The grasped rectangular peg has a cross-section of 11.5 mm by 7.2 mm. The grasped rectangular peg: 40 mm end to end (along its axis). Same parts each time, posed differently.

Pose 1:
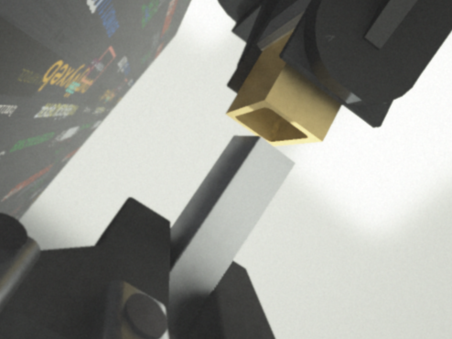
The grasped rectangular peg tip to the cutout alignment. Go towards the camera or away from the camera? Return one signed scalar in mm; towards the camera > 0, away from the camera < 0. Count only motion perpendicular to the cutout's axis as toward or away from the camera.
-2.1
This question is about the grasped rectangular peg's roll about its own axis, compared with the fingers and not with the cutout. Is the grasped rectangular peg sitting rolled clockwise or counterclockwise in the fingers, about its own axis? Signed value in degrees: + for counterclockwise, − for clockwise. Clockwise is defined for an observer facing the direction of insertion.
0
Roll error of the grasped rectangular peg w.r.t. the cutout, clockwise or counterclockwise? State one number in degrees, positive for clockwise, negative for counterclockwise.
-1
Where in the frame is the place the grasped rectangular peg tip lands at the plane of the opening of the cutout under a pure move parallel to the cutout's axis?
[274, 125]

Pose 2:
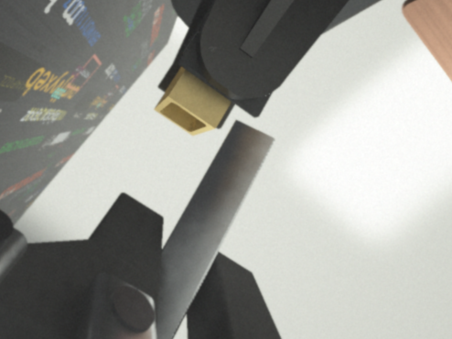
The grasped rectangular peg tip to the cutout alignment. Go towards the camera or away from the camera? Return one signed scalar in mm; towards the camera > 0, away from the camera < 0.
-13.1
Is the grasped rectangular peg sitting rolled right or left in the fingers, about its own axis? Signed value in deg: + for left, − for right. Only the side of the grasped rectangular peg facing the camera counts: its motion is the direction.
+23
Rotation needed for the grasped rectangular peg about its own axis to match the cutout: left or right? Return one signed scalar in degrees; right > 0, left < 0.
+23
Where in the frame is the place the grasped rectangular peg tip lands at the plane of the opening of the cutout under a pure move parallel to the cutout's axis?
[252, 138]

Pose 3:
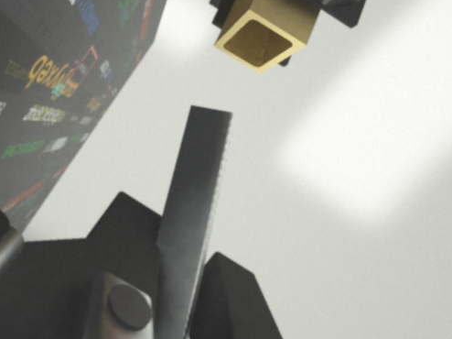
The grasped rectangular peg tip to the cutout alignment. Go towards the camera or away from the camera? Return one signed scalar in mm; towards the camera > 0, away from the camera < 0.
+1.9
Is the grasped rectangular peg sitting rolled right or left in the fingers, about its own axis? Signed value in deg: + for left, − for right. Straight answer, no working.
+26
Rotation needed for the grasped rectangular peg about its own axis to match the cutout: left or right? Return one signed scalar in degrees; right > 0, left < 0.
+25
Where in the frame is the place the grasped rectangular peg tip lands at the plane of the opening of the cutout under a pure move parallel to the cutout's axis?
[246, 48]

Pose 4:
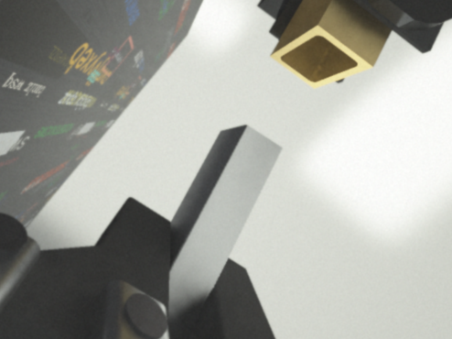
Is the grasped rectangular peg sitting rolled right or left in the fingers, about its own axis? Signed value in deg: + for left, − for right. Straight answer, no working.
0
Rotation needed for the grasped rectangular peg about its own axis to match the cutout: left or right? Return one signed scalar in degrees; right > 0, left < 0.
-1
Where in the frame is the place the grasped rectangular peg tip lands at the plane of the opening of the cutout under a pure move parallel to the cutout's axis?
[298, 52]

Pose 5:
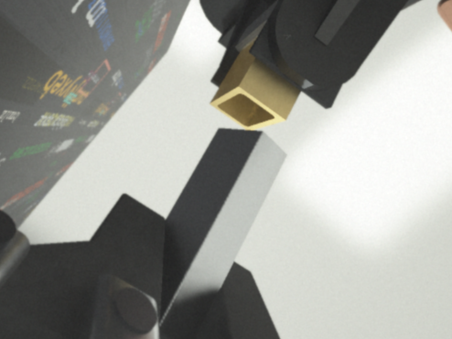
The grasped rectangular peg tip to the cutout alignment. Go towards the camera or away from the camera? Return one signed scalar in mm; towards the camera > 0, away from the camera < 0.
-10.4
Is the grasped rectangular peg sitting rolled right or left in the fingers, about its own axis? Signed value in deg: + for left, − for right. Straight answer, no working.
-19
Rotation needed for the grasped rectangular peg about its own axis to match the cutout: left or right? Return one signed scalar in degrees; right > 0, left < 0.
-19
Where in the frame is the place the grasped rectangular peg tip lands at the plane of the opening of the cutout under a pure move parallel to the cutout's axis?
[272, 100]
